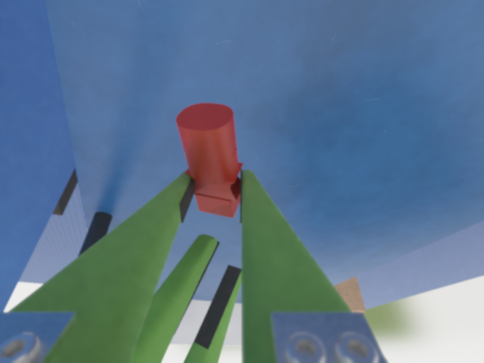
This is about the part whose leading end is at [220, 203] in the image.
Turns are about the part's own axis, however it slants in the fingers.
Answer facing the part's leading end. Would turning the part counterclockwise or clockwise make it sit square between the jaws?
Clockwise

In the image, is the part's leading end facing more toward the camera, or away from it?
Away

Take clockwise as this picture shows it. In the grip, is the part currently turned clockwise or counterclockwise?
Clockwise
